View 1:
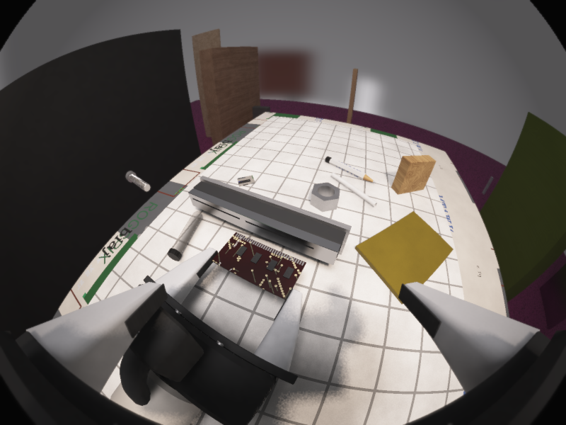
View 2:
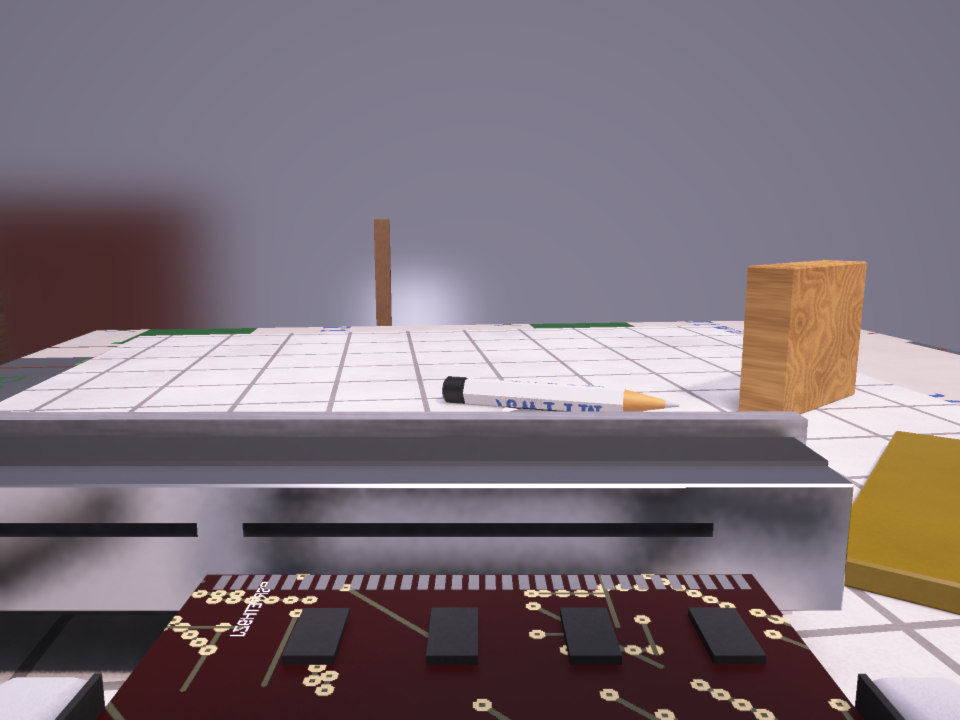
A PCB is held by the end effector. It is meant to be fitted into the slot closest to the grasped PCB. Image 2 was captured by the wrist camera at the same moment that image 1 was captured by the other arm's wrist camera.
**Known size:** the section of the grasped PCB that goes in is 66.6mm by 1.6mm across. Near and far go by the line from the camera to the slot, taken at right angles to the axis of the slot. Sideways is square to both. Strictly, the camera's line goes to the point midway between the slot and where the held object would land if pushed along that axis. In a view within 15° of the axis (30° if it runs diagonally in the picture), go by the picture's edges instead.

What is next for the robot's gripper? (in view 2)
It's lined up and straight, so push it straight in.
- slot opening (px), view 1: [277, 234]
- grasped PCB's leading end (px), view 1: [268, 247]
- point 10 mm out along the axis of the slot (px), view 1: [271, 242]
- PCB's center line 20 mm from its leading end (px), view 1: [255, 265]
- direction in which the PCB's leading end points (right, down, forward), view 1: [0.46, -0.62, 0.63]
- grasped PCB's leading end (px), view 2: [479, 579]
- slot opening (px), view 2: [478, 530]
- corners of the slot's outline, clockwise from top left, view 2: [247, 523], [708, 522], [707, 536], [248, 537]
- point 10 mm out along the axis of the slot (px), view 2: [477, 561]
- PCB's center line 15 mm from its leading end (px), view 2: [479, 648]
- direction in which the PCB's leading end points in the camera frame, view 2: [0.00, -0.18, 0.98]
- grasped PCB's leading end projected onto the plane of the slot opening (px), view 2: [479, 529]
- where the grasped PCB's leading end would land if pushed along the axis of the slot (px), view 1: [277, 234]
